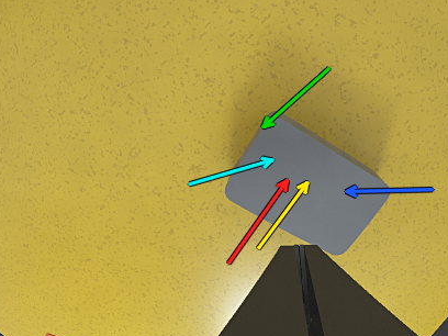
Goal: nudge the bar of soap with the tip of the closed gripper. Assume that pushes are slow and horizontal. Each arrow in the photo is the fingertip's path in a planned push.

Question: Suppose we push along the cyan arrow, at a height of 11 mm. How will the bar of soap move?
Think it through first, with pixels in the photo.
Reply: The push goes from [190, 184] to [271, 160].
In the photo, it goes mostly right.
The center of mass is at [307, 185].
The push's line passes above the center of mass.
Pushing right, above the center of mass, turns it clockwise.
Answer: It slides, and turns clockwise by about 15° (seen from above).
